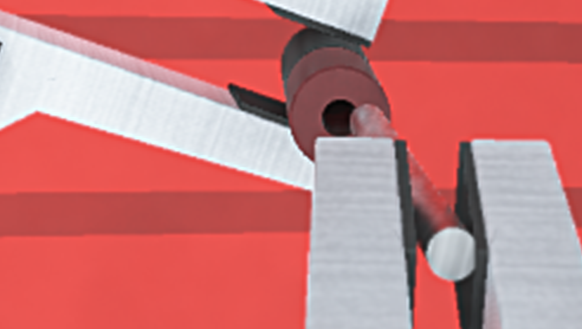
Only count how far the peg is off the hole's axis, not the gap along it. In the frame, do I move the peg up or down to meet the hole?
down
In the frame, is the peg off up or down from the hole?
up
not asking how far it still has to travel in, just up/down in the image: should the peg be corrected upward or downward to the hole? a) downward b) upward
a
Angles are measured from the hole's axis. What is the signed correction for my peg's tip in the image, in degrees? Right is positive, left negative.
2.7°
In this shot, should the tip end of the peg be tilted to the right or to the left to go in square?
It should be tilted to the right.
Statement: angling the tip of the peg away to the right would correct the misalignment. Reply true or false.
true
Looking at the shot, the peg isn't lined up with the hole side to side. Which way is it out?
Right
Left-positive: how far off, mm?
-2.6 mm
